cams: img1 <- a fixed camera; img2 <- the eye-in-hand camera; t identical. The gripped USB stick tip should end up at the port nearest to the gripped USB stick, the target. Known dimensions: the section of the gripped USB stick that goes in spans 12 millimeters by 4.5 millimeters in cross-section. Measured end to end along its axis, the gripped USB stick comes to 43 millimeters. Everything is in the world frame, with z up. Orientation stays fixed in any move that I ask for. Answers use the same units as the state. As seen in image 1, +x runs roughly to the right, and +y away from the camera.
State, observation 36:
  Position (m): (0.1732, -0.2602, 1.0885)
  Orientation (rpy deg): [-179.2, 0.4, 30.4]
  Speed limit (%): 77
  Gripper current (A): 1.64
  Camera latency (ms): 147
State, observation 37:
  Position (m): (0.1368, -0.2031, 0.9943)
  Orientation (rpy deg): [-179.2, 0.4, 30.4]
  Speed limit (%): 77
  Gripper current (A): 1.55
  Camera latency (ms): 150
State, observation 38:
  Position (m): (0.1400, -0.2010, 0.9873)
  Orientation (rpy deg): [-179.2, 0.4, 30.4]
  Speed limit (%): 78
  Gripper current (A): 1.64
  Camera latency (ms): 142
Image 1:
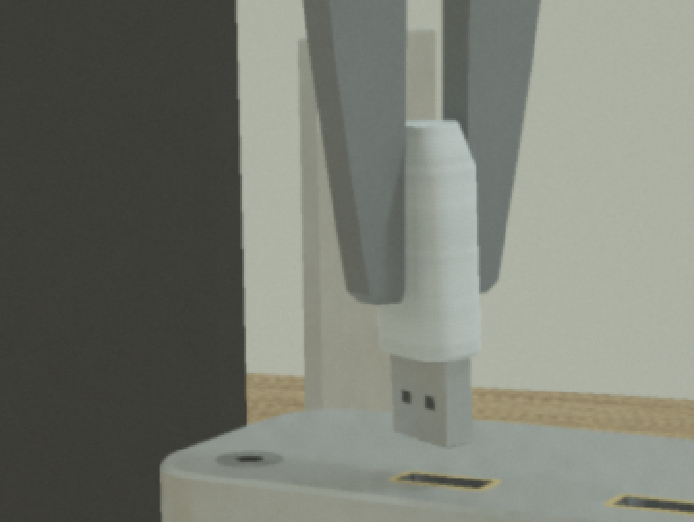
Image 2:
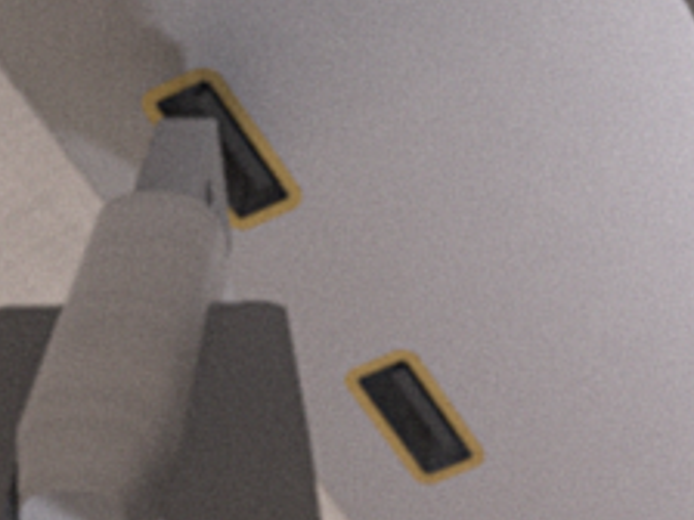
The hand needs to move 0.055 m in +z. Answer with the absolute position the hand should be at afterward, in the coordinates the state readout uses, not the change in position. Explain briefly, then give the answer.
Now at (0.1400, -0.2010, 0.9873)
Move by (0.0000, 0.0000, 0.0550)
x: 0.1400 + 0.0000 = 0.1400
y: -0.2010 + 0.0000 = -0.2010
z: 0.9873 + 0.0550 = 1.0423
=> (0.1400, -0.2010, 1.0423)

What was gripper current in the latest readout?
1.64 A

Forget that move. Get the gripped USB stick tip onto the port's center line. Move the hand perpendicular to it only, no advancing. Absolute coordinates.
(0.1415, -0.2010, 0.9873)
